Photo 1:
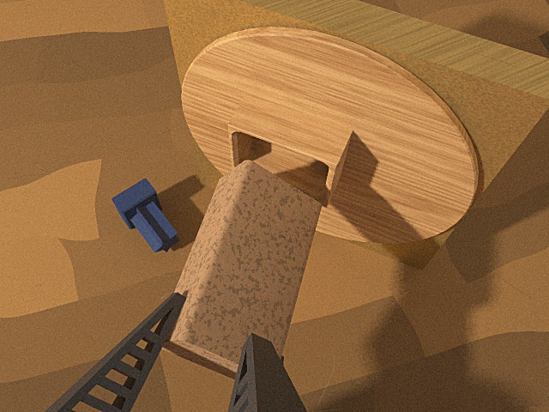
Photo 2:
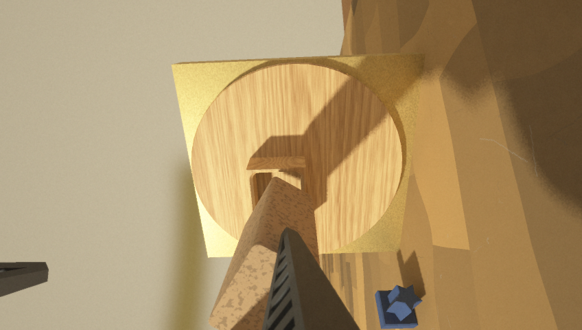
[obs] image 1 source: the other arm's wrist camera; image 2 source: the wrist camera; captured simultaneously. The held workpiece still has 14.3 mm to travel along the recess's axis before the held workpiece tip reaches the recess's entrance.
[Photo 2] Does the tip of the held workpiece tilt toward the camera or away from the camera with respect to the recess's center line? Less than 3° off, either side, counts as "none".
Away
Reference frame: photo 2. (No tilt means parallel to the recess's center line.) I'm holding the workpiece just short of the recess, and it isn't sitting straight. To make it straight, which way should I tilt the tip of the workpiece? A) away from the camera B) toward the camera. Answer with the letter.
B
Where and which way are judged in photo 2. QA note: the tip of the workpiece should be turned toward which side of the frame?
Left
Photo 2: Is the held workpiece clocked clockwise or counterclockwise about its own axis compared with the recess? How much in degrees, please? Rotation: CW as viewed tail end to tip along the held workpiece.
Clockwise, 32°
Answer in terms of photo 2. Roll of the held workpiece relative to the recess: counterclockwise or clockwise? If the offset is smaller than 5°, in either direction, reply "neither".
Clockwise
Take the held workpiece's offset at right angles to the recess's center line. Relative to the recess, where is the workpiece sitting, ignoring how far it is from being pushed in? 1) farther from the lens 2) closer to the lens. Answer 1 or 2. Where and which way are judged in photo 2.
2
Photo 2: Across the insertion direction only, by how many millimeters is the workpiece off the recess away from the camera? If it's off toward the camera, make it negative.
-1.1 mm
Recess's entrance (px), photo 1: [279, 168]
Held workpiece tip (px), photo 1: [269, 193]
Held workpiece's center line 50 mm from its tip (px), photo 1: [238, 288]
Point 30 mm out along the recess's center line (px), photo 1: [254, 218]
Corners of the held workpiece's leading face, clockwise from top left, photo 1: [216, 180], [247, 158], [324, 205], [288, 222]
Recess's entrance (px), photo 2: [278, 203]
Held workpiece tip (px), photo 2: [278, 212]
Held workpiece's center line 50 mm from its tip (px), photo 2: [270, 255]
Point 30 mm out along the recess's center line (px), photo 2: [276, 228]
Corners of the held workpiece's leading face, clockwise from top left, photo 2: [273, 174], [314, 197], [281, 248], [242, 228]
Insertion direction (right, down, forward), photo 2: [0.00, -0.40, 0.92]
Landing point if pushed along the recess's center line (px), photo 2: [278, 201]
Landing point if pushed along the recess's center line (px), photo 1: [281, 170]
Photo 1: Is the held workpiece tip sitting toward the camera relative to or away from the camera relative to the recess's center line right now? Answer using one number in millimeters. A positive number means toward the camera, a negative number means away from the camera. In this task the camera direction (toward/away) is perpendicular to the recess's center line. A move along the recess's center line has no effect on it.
-0.3
